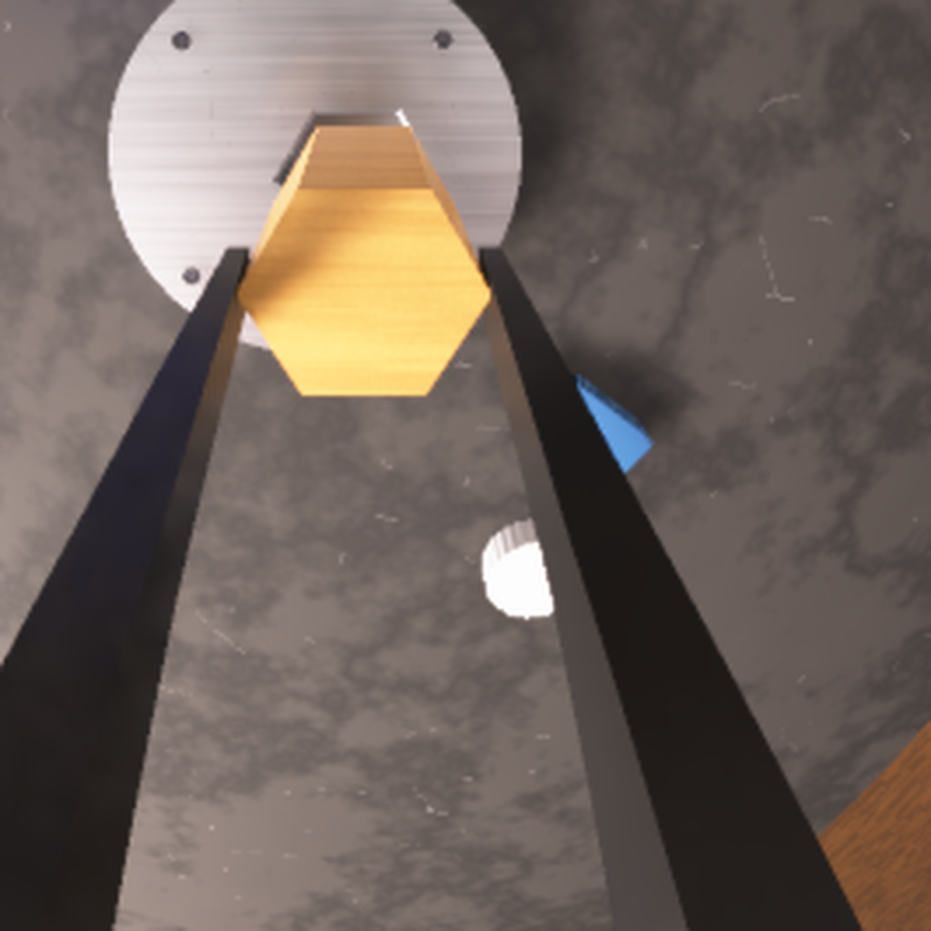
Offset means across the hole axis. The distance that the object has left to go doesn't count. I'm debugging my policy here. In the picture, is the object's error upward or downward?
Upward
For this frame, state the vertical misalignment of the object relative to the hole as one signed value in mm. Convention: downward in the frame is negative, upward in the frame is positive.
+5 mm
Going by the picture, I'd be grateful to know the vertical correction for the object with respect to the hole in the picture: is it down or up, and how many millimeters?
Down, 5 mm
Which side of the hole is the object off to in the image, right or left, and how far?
Right, 2 mm
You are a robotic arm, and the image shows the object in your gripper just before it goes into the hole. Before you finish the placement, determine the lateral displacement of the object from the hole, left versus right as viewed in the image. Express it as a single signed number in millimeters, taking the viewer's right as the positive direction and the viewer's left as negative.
+2 mm
